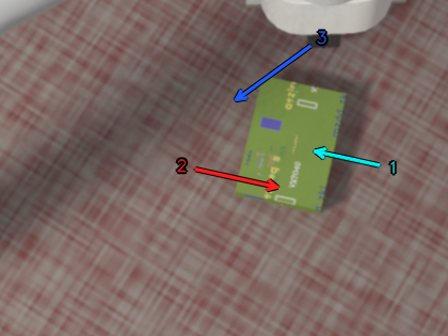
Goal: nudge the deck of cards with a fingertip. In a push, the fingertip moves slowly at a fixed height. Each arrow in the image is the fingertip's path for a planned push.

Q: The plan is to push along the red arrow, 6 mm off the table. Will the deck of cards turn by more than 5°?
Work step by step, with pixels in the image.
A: The push goes from (196, 169) to (276, 187).
In the image, it goes mostly right.
The center of mass is at (291, 144).
The push's line passes below the center of mass.
Pushing right, below the center of mass, turns it counterclockwise.
Answer: Yes
